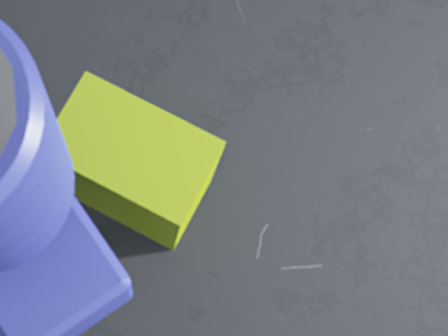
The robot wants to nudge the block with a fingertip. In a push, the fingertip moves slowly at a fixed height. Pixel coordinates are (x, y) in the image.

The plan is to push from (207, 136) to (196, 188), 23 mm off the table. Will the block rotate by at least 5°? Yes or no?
Yes
